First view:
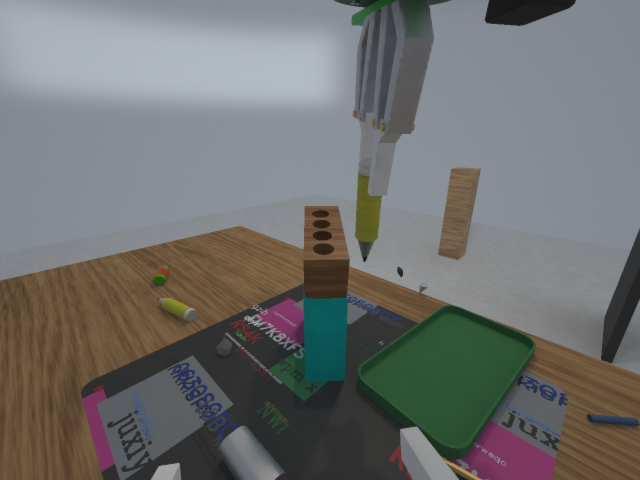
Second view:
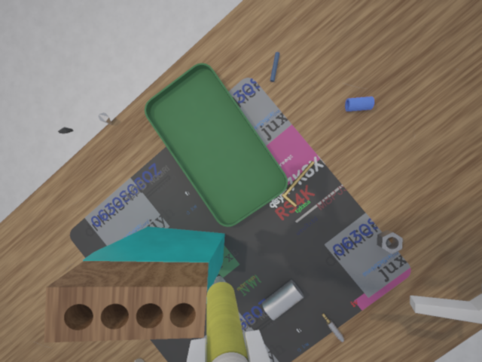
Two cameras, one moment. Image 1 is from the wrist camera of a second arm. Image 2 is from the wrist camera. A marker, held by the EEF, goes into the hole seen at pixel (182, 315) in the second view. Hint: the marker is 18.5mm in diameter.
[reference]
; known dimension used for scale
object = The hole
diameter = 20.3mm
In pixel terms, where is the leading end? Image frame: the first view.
(364, 261)
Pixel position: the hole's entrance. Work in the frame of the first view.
(323, 248)
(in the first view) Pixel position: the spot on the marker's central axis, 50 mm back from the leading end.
(368, 210)
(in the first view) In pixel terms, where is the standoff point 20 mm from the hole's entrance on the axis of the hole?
(323, 230)
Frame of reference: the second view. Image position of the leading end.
(218, 275)
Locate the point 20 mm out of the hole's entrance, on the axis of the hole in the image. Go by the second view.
(178, 334)
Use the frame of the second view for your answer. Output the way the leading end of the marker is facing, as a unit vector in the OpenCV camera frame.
[-0.15, -0.09, 0.98]
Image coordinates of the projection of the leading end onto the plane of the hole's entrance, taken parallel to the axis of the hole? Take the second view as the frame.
(218, 272)
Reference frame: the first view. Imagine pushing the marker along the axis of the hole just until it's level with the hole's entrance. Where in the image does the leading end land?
(364, 264)
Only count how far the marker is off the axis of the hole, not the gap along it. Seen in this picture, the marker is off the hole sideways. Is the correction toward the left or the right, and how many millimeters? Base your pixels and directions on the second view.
Toward the left, 25.2 mm
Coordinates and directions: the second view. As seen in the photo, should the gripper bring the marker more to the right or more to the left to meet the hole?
It should bring it more to the left.
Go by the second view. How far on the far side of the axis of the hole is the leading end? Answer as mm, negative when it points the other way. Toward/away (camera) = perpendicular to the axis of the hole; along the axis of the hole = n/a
-35.4
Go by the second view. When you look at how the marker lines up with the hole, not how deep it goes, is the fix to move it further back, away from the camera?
Yes
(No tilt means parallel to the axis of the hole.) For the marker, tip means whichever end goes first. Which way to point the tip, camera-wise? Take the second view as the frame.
Away from the camera.
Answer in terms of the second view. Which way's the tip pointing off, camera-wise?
Toward the camera.
